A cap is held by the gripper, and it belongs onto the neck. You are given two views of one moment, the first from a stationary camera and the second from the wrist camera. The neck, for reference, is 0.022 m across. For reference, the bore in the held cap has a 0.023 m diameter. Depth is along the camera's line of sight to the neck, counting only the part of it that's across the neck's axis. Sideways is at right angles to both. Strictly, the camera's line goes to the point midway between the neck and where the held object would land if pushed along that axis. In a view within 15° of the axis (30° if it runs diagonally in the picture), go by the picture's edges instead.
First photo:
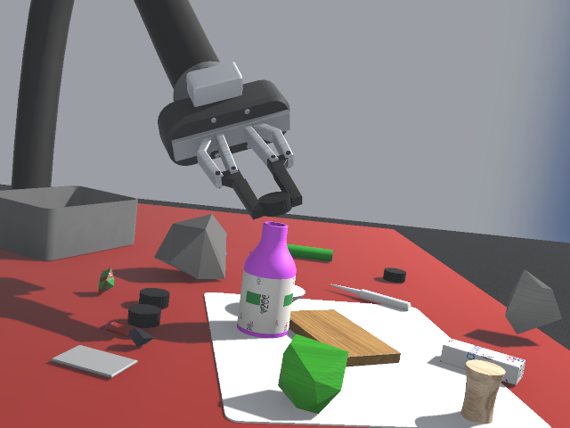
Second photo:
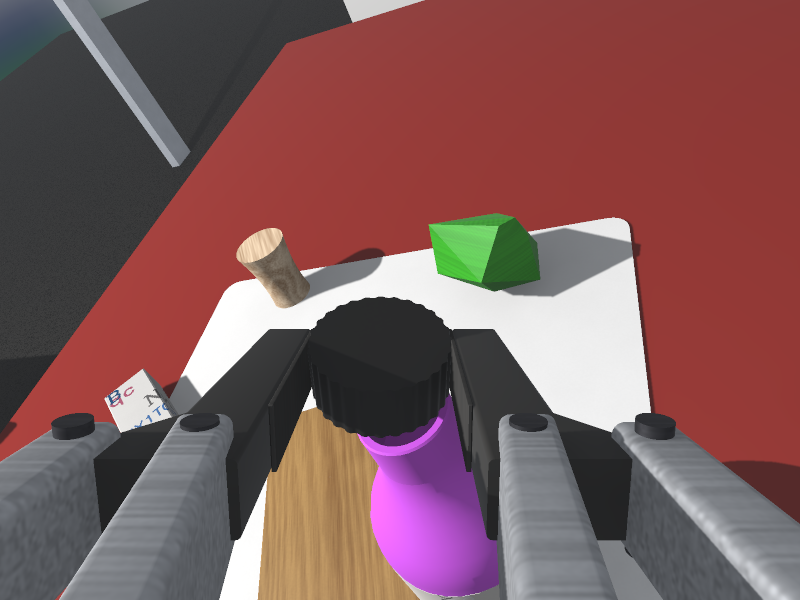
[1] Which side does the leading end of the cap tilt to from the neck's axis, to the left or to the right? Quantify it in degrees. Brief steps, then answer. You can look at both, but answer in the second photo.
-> Leading end at (381, 384)
10 mm back along its center line: (380, 347)
If it were straight, that would be at (361, 353)
The difference has a component of 18.5 px to the right
At about 5.18 px/mm, that's 18.5 / 5.18 = 3.6 mm
Its top leans asin(3.6 / 10) = 21° that way, so its leading end points to the left
Answer: 21° left

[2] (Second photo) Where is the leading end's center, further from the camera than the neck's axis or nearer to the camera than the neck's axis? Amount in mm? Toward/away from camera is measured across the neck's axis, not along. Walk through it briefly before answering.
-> The second photo: leading end at (381, 384), neck at (401, 410)
The first photo: leading end at (276, 210), neck at (275, 224)
Let g be the gap along the axis, d the offset away from the second photo's camera, and s the offset to the right in the second photo
s ≈ -0.8 mm
In the second photo it looks 6.6 mm out along the axis: 0.67 g + 0.74 d = 6.6
In the first photo it looks 12.2 mm out along the axis: 0.98 g - 0.12 d - 0.13 s = 12.2
Solving: g = 12.1 mm, d = -2.0 mm
Answer: 2.0 mm nearer
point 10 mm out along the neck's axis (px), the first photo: (277, 212)
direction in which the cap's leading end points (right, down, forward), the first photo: [0.18, 0.91, 0.36]
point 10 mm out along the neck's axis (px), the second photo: (384, 382)
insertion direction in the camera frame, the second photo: [0.35, 0.69, 0.64]
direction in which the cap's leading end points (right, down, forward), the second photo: [0.00, 0.80, 0.61]
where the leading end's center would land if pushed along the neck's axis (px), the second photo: (402, 418)
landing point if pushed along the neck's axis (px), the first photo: (274, 223)

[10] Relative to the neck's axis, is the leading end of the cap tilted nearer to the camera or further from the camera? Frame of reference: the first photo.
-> further

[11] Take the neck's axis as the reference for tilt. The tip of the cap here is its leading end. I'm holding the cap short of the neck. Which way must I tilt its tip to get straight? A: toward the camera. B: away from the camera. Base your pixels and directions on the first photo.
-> A
